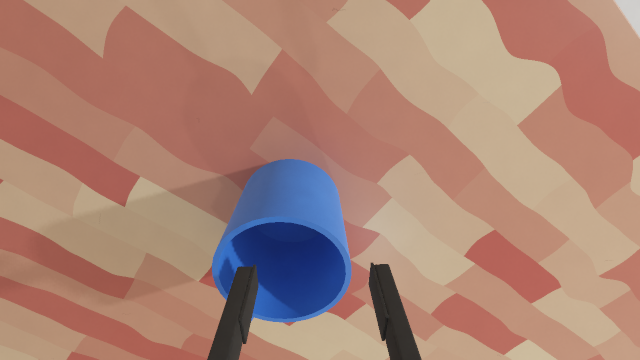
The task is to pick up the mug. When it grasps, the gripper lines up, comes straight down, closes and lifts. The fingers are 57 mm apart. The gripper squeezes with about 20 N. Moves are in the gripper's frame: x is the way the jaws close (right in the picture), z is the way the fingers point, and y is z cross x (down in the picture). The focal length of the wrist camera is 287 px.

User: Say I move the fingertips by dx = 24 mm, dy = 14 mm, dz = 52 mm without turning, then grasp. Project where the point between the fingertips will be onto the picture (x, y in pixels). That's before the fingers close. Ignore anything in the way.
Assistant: [348, 234]

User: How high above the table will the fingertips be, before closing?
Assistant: 52 mm

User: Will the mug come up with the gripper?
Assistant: Yes.
